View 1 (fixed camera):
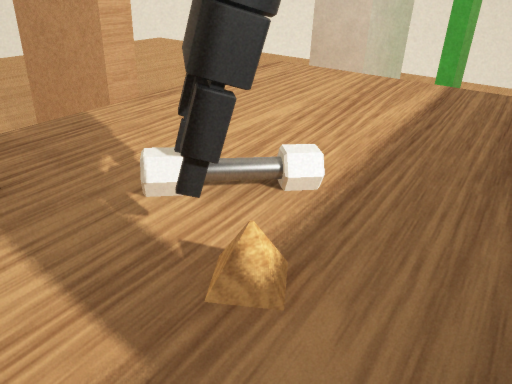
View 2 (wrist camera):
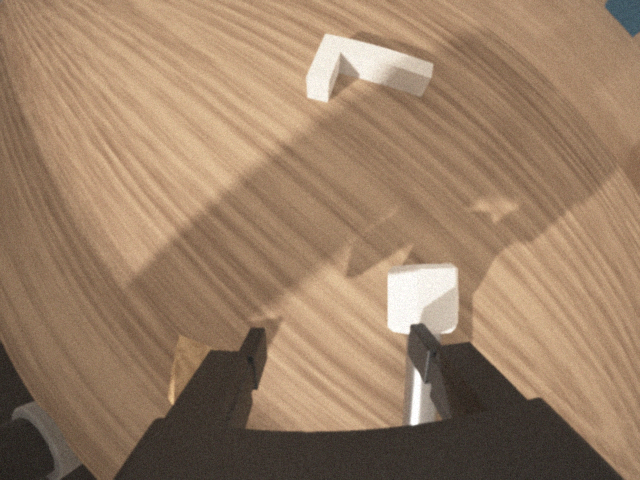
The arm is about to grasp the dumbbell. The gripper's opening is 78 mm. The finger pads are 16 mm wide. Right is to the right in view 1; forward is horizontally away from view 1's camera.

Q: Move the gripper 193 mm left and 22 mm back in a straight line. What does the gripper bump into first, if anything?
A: Nothing
